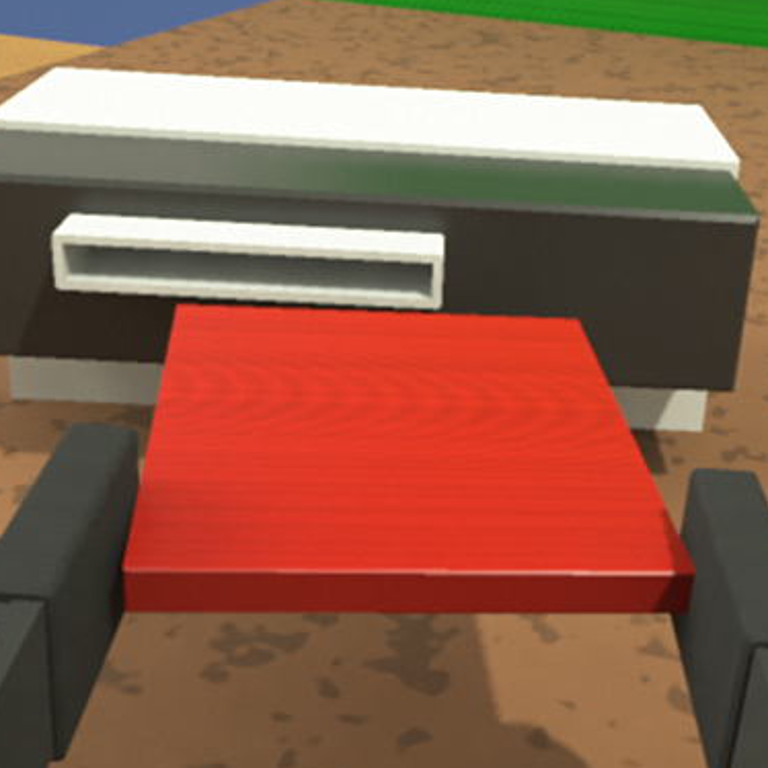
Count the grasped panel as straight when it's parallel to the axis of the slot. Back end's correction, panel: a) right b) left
b

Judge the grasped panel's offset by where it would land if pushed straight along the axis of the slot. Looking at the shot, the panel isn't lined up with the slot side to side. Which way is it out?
Right

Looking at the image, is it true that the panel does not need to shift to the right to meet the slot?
Yes

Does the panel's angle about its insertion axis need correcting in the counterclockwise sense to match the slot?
Yes.

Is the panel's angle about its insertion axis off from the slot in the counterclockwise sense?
No.

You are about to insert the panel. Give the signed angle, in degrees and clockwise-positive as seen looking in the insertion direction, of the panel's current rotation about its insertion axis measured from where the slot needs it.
+2°
